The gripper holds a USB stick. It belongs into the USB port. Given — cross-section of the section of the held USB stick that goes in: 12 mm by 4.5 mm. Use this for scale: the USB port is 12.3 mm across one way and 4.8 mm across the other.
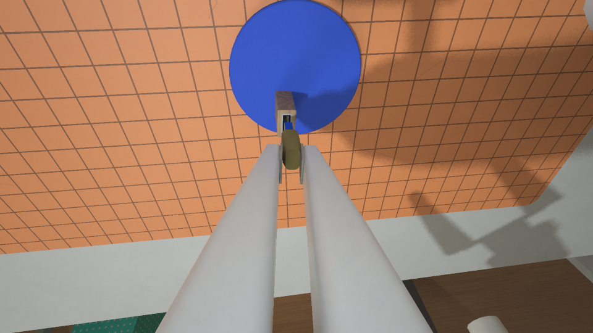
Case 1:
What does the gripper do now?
It's lined up and straight, so push it straight in.
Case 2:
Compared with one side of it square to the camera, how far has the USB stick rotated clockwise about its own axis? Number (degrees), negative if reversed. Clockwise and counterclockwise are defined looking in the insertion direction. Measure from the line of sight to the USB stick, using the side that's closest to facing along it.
10
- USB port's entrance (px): (286, 124)
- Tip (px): (287, 131)
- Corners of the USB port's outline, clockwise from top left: (282, 114), (290, 114), (289, 132), (282, 132)
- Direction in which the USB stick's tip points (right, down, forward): [-0.11, -0.59, 0.80]
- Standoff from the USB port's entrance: 0.009 m
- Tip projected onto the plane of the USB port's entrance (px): (286, 124)
